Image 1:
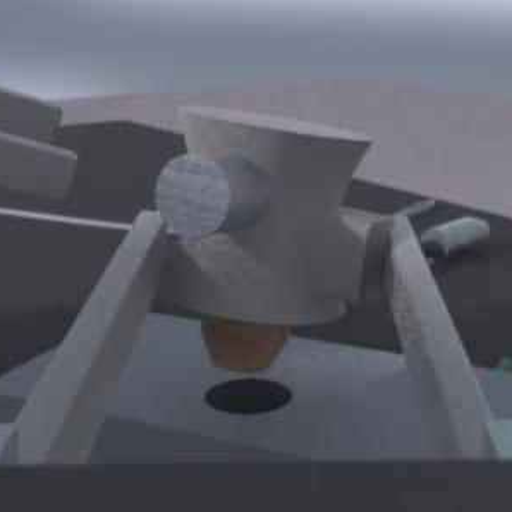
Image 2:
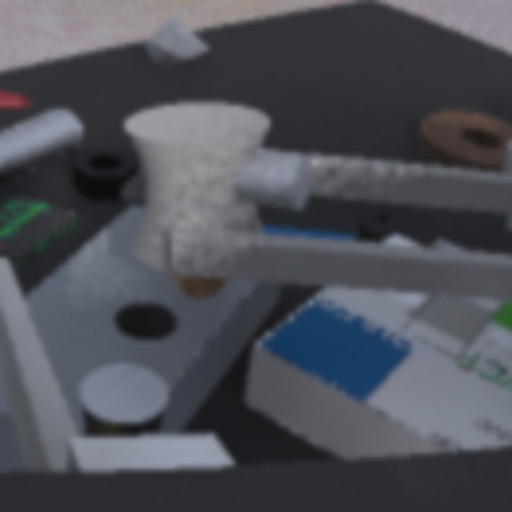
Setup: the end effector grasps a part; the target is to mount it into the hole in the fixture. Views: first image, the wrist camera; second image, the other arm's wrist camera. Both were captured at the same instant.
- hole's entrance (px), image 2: (146, 320)
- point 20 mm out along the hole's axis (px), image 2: (150, 251)
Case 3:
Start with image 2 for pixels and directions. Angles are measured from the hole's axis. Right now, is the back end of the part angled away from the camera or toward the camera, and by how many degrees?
Away from the camera, 8 degrees
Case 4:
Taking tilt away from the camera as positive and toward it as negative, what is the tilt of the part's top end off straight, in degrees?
+8°
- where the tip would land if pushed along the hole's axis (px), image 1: (239, 426)
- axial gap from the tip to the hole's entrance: 11.3 mm
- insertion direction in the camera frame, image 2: [0.02, 0.83, 0.55]
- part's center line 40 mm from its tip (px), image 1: (277, 124)
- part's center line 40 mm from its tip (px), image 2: (197, 123)
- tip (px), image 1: (239, 364)
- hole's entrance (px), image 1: (248, 395)
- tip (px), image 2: (200, 289)
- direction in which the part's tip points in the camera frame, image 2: [0.09, 0.91, 0.42]
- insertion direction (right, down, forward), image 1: [-0.05, 0.97, 0.25]
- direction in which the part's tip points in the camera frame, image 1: [-0.17, 0.98, 0.14]
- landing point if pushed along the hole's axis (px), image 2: (196, 327)
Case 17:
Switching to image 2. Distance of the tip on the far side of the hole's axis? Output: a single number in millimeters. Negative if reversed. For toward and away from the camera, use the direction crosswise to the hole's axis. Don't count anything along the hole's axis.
-0.9
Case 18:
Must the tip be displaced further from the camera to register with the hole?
yes
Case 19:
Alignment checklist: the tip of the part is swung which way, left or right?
right
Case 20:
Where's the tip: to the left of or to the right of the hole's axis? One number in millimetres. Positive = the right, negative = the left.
+12.3
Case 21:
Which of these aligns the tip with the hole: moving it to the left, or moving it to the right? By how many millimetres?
left, 12.3 mm
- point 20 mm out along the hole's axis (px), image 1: (249, 290)
